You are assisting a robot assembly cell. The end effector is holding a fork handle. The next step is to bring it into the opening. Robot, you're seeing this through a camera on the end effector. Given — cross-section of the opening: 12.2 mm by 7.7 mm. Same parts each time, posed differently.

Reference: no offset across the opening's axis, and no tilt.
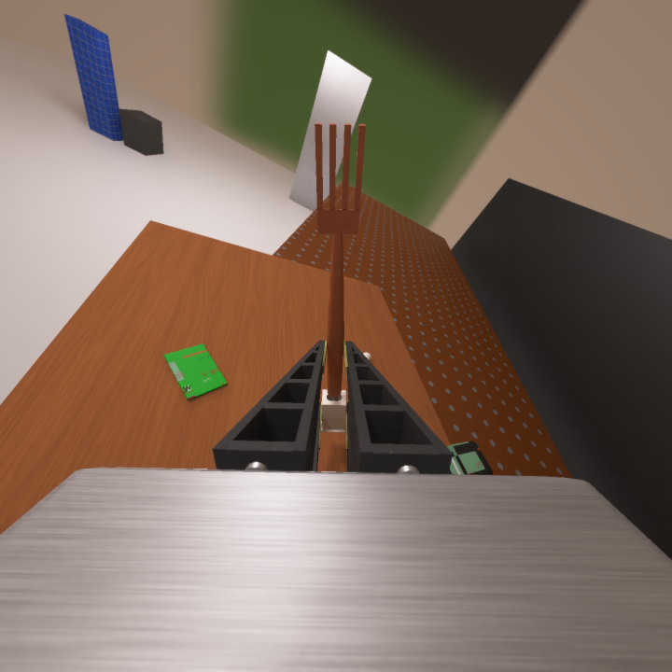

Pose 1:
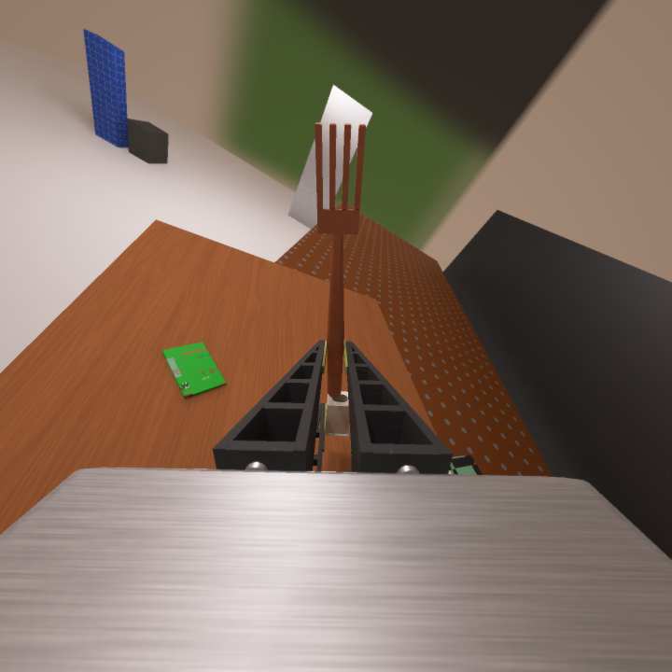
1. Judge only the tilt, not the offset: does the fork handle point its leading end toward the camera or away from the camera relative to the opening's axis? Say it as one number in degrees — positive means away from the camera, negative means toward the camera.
4.2

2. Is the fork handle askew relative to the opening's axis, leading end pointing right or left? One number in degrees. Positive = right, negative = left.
3.3

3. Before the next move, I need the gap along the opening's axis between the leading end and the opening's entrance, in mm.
0.4 mm

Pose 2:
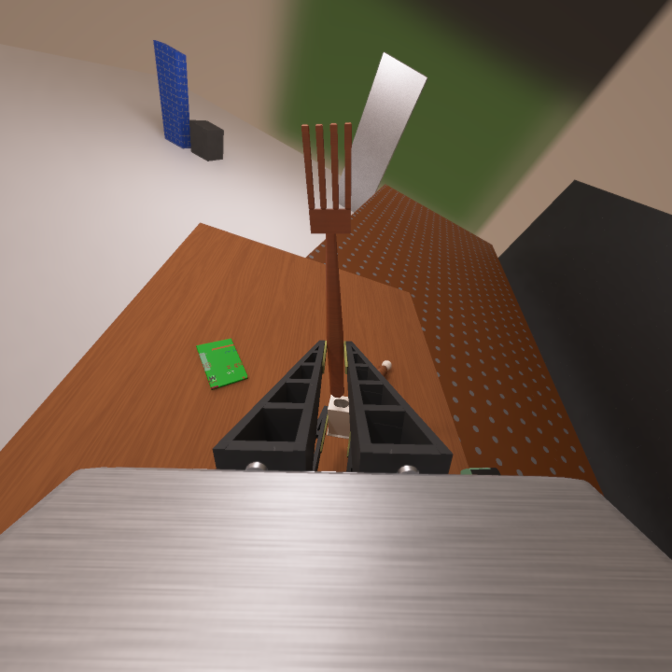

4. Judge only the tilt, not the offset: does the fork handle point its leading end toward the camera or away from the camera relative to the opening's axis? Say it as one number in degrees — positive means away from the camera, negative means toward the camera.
-0.2

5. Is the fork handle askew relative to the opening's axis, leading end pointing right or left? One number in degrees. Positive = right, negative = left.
1.5

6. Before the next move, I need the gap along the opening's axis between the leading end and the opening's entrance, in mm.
8.0 mm

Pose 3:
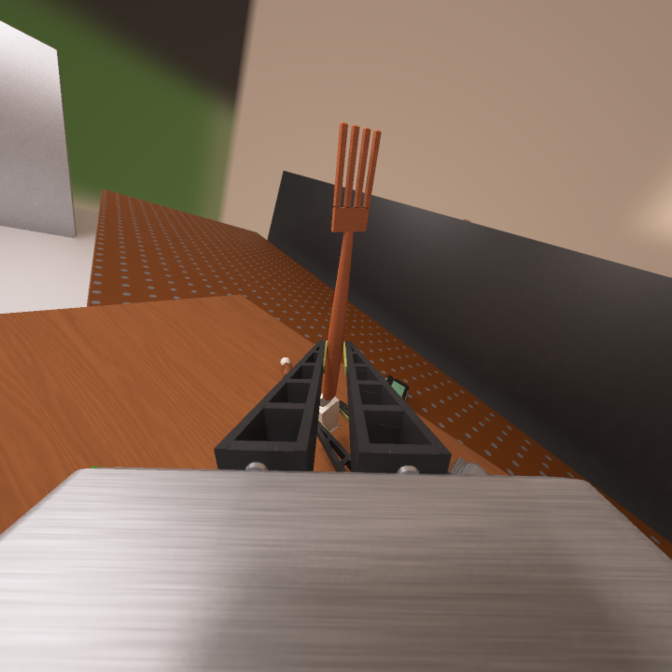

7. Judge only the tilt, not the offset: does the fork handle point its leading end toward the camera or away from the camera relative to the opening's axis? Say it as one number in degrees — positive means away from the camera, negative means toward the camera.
-3.5

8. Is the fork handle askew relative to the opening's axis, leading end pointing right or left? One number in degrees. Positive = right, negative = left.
-4.6

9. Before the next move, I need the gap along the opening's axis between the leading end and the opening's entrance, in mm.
9.1 mm

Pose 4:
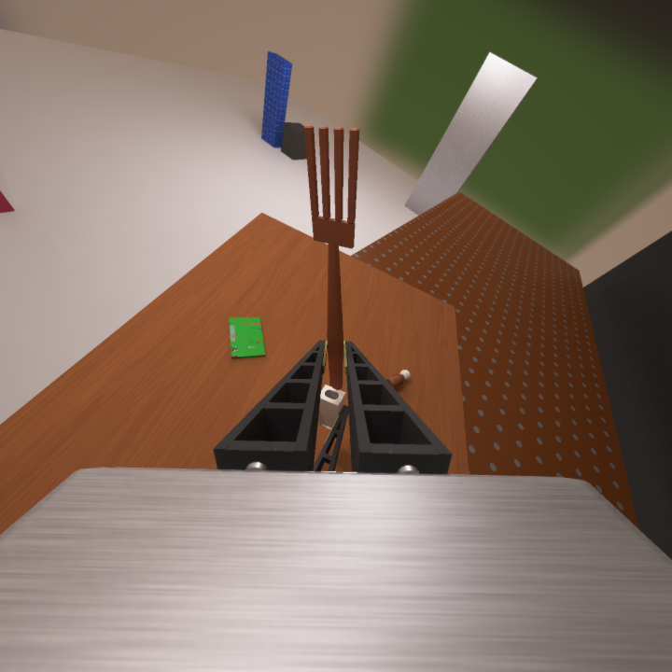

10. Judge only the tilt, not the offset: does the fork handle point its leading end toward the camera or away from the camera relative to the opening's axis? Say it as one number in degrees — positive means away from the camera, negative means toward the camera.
9.2

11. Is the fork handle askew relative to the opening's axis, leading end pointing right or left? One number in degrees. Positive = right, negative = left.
1.8

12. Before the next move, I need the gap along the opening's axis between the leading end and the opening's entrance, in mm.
5.9 mm

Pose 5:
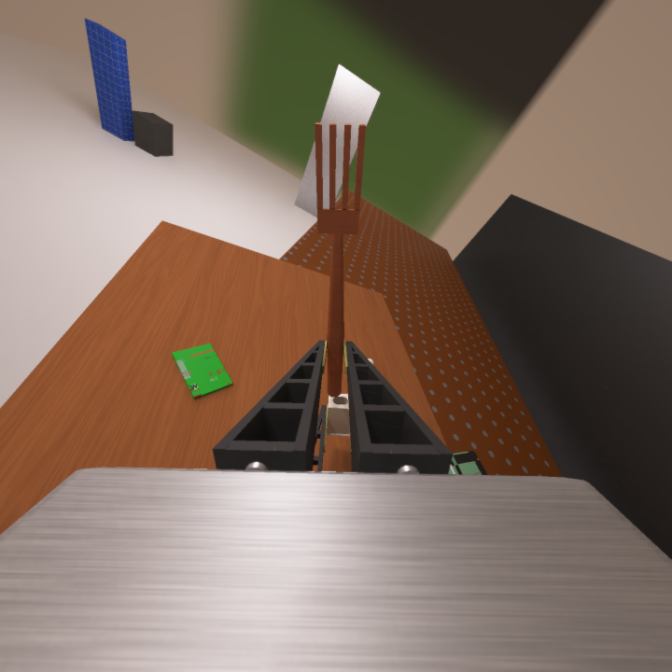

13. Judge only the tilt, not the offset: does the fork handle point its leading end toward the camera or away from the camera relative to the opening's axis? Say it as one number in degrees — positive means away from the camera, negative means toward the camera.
1.5

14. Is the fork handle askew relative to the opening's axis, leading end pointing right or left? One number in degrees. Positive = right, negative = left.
1.9

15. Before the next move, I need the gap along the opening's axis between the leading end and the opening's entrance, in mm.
6.7 mm
